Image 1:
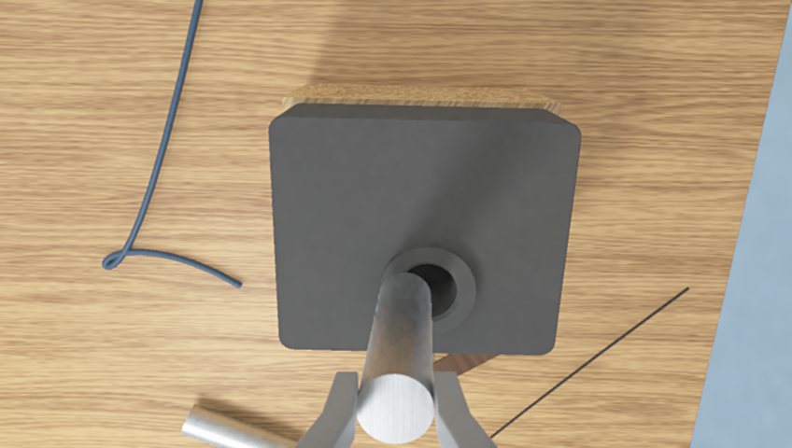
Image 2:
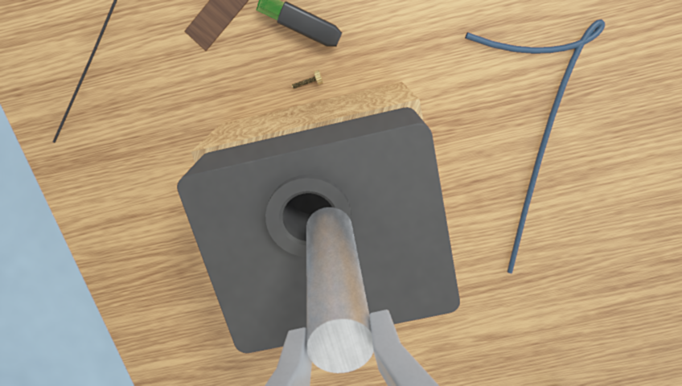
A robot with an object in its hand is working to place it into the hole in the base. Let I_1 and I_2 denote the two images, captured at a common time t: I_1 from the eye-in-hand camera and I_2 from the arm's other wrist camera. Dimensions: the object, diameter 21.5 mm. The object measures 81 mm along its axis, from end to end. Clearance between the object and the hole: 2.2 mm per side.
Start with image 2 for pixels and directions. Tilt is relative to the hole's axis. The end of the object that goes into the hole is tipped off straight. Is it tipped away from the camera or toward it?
toward
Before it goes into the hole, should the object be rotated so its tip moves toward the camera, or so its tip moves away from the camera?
It should be rotated so its tip moves away from the camera.
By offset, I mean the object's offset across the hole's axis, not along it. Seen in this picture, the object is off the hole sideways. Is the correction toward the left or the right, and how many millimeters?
Toward the left, 10.2 mm
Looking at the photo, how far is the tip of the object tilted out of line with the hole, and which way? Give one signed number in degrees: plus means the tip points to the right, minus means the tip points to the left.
-4°
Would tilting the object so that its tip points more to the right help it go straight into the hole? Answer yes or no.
yes
